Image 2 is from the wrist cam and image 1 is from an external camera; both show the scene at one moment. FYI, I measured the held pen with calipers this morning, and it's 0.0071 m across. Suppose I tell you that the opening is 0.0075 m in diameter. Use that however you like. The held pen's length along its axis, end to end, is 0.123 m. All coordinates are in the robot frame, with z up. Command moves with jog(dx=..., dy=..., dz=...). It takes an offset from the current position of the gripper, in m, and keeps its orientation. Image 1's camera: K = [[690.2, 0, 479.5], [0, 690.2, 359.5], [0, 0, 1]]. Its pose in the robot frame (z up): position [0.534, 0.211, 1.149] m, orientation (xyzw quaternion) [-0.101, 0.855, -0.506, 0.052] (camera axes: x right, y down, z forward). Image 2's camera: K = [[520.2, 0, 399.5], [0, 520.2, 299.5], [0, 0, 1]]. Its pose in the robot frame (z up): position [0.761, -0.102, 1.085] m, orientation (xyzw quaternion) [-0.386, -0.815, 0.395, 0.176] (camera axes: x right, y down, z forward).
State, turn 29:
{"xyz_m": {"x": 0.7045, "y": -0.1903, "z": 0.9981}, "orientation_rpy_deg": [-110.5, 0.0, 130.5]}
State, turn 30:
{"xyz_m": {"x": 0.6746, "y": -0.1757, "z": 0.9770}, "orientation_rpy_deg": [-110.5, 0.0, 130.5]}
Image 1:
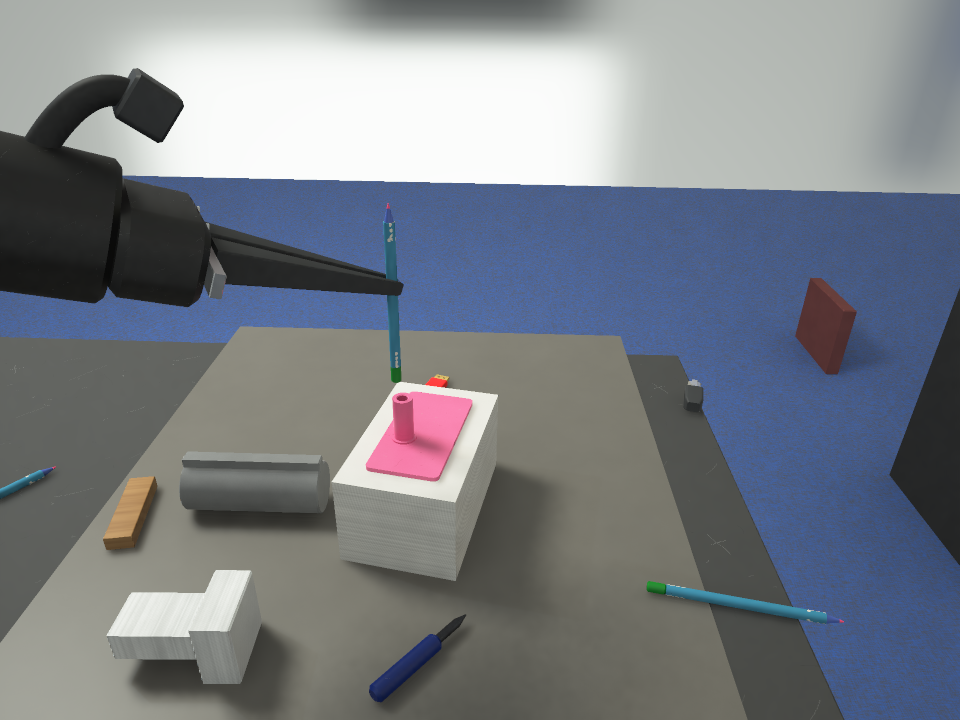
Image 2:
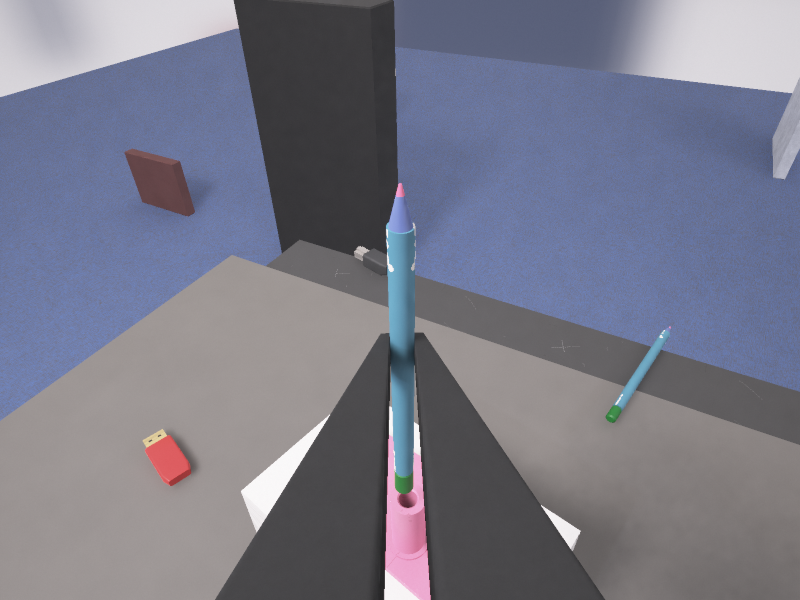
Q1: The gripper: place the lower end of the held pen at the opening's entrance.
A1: jog(dx=-0.0034, dy=-0.0010, dz=-0.0134)
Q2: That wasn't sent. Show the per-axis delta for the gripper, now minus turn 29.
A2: {"x": -0.0299, "y": 0.0146, "z": -0.0211}
